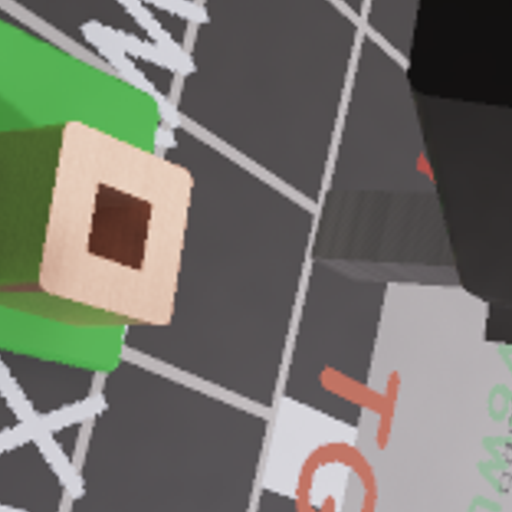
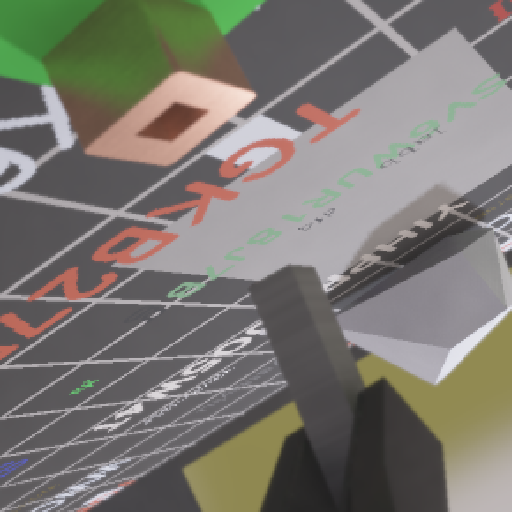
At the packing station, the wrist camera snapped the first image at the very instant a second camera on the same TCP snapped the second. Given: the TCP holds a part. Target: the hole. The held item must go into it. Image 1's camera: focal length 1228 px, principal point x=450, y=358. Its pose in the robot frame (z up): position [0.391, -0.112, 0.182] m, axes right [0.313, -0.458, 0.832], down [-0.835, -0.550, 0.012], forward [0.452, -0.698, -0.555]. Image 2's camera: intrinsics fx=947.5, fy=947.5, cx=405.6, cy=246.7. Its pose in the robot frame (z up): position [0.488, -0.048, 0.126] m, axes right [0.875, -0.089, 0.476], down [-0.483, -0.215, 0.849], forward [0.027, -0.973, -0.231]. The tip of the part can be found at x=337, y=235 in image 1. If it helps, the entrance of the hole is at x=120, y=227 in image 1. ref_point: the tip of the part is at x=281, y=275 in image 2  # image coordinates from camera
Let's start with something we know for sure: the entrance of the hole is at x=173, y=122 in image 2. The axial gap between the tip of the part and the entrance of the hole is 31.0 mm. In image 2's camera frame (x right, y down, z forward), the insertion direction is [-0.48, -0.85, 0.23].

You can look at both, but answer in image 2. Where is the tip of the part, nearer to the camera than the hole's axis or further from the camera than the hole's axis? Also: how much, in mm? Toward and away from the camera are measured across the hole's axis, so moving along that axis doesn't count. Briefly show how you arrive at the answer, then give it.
Image 2: leading end at x=281, y=275, hole at x=173, y=122
Image 1: leading end at x=337, y=235, hole at x=120, y=227
Let g be the gap along the axis, d the offset away from image 2's camera, and s the offset to the right in image 2
s ≈ 4.4 mm
In image 2 it looks 31.3 mm out along the axis: 0.9 g + 0.44 d - 0.01 s = 31.3
In image 1 it looks 3.0 mm across the axis (down is positive): 0.75 d - 0.66 s = 3.0
Solving: g = 31.0 mm, d = 7.9 mm
So: further, 7.9 mm

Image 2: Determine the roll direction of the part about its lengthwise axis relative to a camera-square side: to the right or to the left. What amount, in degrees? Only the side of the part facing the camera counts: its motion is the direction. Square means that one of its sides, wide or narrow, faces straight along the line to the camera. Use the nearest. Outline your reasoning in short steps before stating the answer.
Across its leading end, its midline runs from x=260, y=287 to x=302, y=264
Square to the camera, that would run from x=256, y=285 to x=305, y=265
So it's rolled about 26° to the left
So: left, 26°

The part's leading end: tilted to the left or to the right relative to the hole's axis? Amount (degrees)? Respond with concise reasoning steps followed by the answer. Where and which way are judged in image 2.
Leading end at x=281, y=275
20 mm back along its center line: x=325, y=381
If it were straight, that would be at x=333, y=377
The difference has a component of 9.7 px to the left
At about 5.97 px/mm, that's 9.7 / 5.97 = 1.6 mm
Its rear end leans asin(1.6 / 20) = 5° that way, so its leading end points to the right
So: right, 5°

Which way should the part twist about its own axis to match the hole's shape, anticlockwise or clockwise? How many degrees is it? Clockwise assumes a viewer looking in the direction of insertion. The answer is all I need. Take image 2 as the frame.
anticlockwise, 4°

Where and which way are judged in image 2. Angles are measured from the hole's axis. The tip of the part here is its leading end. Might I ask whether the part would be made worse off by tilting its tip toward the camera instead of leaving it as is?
Yes

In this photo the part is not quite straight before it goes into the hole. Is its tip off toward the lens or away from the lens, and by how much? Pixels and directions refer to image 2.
Toward the lens, 2°
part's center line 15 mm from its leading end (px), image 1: x=431, y=240
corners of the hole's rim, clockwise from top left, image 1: x=98, y=181, x=152, y=203, x=141, y=271, x=86, y=252
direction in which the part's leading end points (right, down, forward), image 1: [-0.81, -0.09, 0.58]
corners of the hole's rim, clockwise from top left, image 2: x=134, y=135, x=174, y=101, x=210, y=110, x=171, y=142
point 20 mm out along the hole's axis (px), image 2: x=223, y=220
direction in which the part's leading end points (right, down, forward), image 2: [-0.40, -0.89, 0.21]
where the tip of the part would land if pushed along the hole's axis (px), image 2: x=204, y=129
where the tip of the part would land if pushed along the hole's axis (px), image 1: x=168, y=245

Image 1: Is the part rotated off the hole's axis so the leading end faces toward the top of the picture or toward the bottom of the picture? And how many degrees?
up, 4°

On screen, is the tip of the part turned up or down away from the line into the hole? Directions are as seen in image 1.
up
